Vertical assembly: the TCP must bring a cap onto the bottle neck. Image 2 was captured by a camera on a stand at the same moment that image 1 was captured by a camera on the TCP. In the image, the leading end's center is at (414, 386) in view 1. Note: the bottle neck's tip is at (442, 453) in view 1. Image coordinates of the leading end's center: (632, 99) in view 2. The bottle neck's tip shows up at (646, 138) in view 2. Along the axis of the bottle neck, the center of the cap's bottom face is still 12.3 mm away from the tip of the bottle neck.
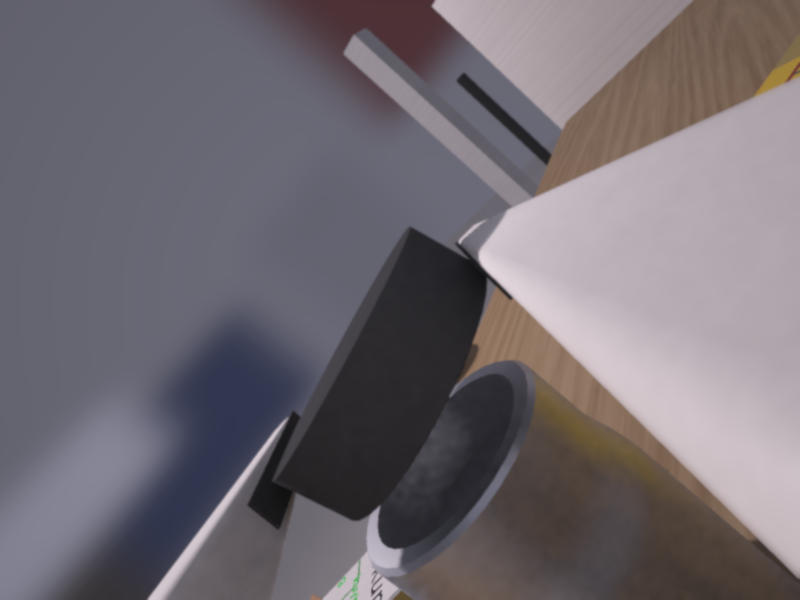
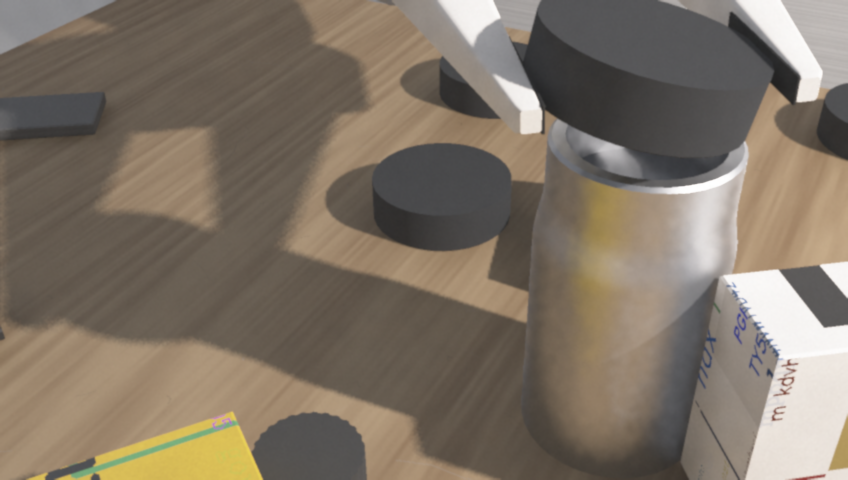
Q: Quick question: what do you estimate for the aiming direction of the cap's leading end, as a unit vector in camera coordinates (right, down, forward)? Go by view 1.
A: [0.87, 0.48, 0.10]

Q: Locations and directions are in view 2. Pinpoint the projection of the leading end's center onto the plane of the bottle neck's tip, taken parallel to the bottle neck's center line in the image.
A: (626, 146)

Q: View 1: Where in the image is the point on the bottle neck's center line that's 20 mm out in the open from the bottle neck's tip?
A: (362, 391)

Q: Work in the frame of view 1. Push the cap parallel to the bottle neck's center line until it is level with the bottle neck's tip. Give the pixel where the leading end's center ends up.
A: (461, 424)

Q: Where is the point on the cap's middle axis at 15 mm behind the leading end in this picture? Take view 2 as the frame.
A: (653, 39)

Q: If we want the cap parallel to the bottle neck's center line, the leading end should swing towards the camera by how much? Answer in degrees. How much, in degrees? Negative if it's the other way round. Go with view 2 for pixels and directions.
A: -4

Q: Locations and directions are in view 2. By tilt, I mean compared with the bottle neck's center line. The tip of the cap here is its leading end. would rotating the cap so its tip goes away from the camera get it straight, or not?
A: yes

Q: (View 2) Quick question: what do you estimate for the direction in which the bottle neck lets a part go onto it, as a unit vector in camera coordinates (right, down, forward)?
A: [0.01, 0.82, 0.57]

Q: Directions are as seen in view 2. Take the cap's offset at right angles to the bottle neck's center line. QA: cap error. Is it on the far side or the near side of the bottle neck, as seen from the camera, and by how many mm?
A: Near side, 5.3 mm

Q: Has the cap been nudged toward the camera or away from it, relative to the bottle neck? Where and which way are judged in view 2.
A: Toward it

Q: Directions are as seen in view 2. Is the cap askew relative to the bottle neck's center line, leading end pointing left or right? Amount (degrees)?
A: Left, 11°

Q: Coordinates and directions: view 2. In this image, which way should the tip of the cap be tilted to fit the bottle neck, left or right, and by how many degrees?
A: Right, 11 degrees

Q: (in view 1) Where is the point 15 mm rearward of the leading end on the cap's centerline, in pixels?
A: (346, 350)

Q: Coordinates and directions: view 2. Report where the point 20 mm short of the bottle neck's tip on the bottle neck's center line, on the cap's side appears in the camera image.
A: (657, 61)
